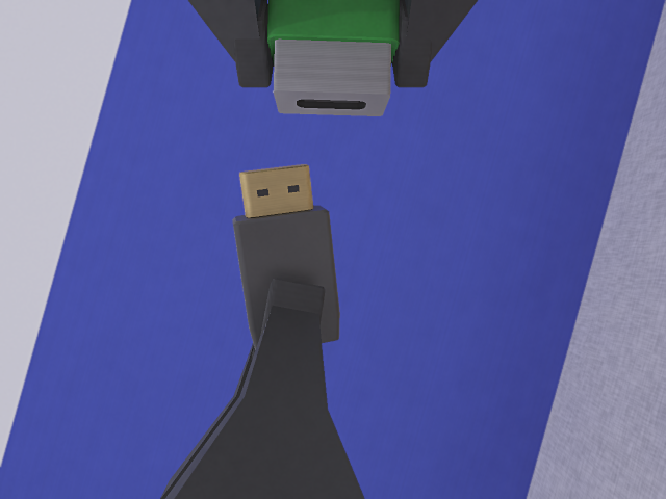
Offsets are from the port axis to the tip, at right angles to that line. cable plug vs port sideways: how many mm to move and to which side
12 mm, right
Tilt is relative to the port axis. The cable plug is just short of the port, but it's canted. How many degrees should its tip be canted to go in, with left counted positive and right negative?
-8°
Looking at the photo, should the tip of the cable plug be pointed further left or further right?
It should be pointed further right.
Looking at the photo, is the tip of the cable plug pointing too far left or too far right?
It's pointing too far left.
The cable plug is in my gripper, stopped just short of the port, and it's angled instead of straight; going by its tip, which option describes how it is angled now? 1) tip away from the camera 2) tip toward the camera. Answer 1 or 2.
2
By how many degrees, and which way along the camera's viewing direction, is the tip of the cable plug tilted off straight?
16° toward the camera
